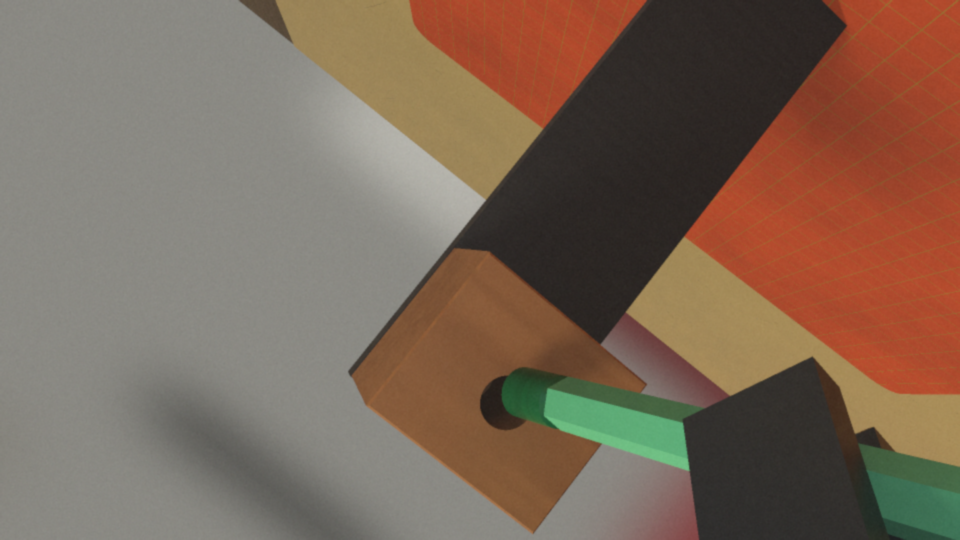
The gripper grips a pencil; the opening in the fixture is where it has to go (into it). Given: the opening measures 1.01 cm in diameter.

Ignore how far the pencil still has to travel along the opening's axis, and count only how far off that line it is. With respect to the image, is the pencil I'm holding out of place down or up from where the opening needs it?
up

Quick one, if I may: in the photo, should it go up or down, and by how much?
Down, 2.3 mm

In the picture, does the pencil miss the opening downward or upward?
It misses upward in the picture.

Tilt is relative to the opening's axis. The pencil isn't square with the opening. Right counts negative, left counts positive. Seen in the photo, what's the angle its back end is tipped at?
-19°

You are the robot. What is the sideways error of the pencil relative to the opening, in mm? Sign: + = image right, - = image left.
+2.1 mm

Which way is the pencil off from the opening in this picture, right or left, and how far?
Right, 2.1 mm

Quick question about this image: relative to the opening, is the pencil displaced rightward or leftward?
It's displaced rightward.
